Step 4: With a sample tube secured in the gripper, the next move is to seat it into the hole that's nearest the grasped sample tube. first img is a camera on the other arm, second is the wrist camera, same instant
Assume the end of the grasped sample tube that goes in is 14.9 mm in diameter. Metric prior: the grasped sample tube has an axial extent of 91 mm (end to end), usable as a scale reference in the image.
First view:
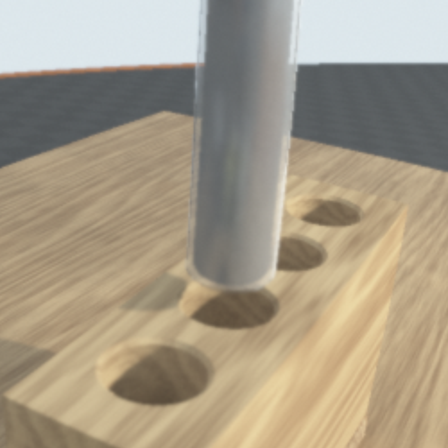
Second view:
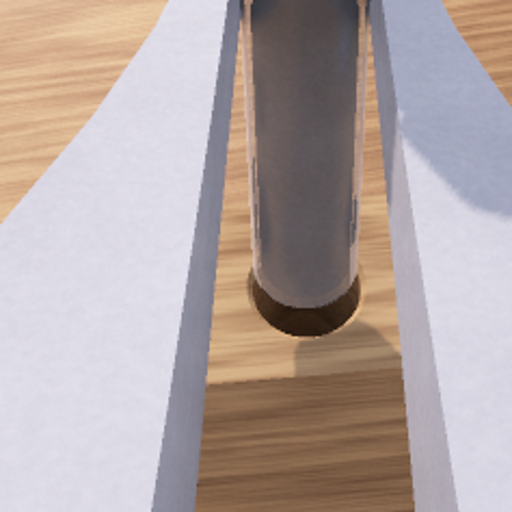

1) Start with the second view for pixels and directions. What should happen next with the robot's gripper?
It's lined up and straight, so slide it straight in.
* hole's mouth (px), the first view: (228, 301)
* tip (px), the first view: (229, 273)
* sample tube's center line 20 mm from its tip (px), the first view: (239, 159)
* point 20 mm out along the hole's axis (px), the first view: (238, 191)
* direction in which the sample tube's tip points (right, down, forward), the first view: [-0.02, 0.90, 0.44]
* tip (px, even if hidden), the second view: (305, 266)
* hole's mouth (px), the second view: (306, 285)
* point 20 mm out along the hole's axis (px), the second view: (306, 200)
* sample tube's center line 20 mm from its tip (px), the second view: (305, 177)
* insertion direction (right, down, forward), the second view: [0.00, 0.76, 0.65]
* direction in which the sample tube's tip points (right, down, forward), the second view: [0.00, 0.76, 0.65]
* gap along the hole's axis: 5.2 mm
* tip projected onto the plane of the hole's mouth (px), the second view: (305, 287)
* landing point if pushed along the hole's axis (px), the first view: (227, 300)
